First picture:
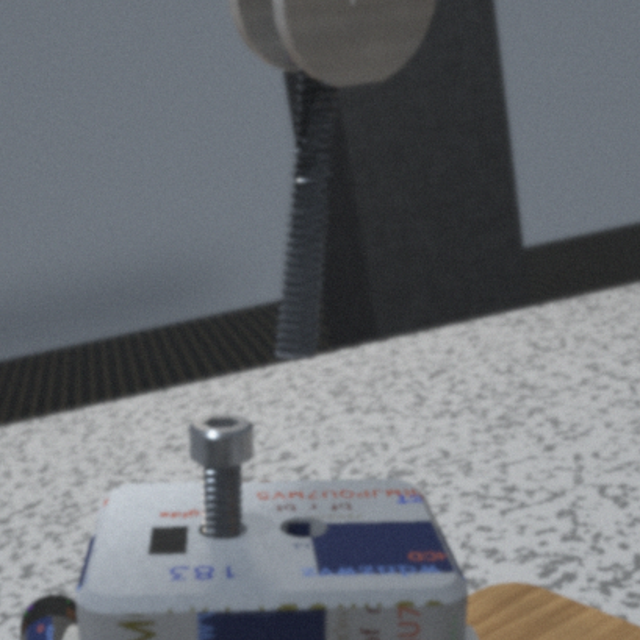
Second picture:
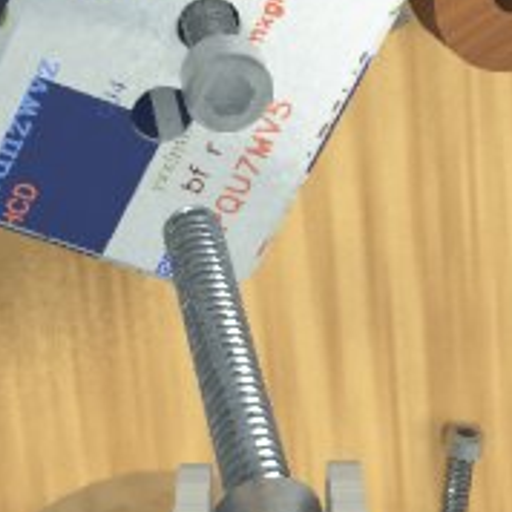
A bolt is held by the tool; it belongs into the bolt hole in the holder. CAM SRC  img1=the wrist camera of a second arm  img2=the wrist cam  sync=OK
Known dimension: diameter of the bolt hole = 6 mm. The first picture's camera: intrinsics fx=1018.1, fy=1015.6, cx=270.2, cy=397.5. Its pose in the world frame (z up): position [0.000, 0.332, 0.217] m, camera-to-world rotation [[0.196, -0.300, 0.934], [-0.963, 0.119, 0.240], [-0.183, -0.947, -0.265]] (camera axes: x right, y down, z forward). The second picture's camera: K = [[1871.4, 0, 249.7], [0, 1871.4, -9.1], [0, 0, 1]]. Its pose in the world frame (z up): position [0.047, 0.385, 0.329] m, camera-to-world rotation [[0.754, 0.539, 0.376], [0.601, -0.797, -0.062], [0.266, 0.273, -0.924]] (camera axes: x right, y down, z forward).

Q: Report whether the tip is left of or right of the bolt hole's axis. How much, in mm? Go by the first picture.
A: left, 1.1 mm

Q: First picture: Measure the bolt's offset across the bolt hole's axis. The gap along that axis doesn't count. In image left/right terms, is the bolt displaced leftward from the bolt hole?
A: Yes

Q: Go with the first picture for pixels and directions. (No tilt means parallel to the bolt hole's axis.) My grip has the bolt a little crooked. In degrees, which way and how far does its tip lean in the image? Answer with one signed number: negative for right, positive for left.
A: 4°

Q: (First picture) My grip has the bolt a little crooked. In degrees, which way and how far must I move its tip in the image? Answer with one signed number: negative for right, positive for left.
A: -4°

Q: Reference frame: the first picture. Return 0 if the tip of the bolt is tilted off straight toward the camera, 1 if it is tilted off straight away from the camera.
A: 0
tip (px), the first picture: (295,356)
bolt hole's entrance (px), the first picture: (303,527)
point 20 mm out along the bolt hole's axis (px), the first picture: (305,372)
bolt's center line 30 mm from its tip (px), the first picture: (317,88)
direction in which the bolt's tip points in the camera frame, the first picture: [-0.07, 0.97, 0.23]
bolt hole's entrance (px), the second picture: (163,114)
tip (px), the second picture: (191,227)
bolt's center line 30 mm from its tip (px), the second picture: (259,492)
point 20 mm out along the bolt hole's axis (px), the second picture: (188,226)
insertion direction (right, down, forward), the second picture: [-0.15, -0.41, 0.90]
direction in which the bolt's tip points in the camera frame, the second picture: [-0.18, -0.51, 0.84]
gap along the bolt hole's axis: 22.1 mm
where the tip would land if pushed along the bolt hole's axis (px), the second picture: (162,102)
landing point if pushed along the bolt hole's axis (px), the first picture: (294,529)
